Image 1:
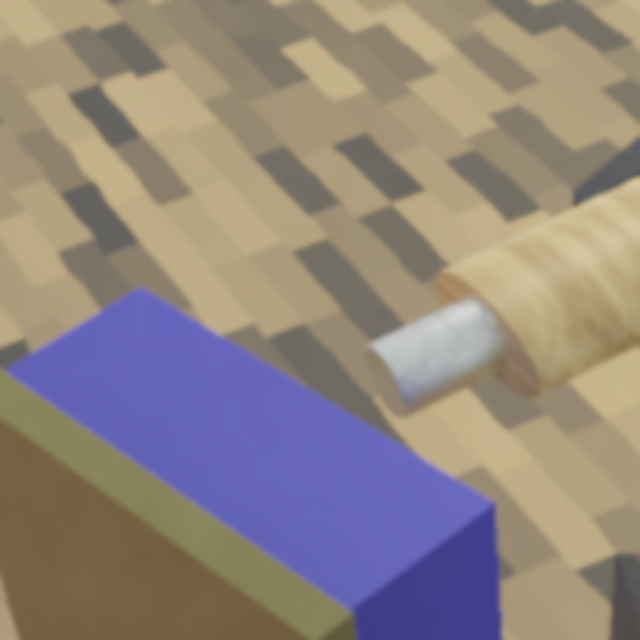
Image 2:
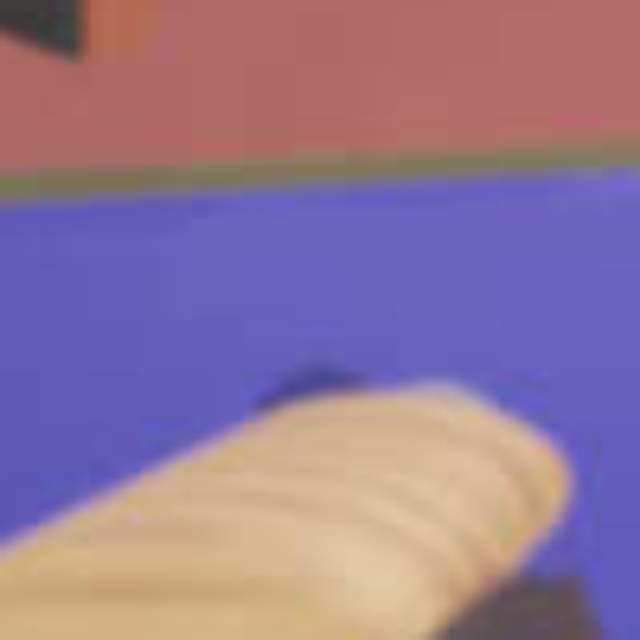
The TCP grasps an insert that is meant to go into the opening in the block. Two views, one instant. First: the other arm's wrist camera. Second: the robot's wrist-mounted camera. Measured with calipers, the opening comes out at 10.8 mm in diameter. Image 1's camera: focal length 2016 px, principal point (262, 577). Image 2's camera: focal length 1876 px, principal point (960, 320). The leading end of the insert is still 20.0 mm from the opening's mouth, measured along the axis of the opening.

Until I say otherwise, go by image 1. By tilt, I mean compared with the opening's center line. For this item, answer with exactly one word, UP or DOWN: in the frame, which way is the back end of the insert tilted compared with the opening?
DOWN
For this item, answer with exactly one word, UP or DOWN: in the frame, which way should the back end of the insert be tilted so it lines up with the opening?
UP
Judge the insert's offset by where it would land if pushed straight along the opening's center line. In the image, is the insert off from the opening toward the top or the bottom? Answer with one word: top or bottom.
top
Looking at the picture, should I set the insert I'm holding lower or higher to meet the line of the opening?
lower
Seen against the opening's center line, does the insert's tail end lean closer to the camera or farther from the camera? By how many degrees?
12° closer
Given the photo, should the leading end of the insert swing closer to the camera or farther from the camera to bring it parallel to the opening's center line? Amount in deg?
12° closer
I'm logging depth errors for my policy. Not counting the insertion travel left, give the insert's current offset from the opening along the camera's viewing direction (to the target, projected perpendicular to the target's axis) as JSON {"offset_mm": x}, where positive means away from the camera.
{"offset_mm": 5.3}
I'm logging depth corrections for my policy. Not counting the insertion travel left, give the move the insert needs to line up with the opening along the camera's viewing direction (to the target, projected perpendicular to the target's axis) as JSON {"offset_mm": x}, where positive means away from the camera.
{"offset_mm": -5.3}
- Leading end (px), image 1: (384, 382)
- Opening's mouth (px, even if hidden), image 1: (326, 508)
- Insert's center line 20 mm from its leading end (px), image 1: (516, 319)
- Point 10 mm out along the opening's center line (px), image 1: (384, 467)
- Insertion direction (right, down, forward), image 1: [-0.74, 0.53, -0.41]
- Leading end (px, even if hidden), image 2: (440, 445)
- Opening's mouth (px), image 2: (323, 425)
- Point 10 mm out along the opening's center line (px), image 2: (317, 451)
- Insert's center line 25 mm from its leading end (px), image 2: (344, 518)
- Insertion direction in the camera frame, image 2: [-0.27, -0.17, 0.95]
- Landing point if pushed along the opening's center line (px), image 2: (438, 393)
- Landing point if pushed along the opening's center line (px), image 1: (269, 461)
